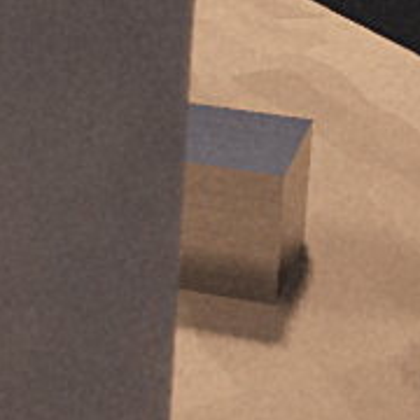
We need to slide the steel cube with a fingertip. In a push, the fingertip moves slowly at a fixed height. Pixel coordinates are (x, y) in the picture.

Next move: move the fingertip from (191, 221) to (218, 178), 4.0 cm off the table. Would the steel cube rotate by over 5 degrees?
No.
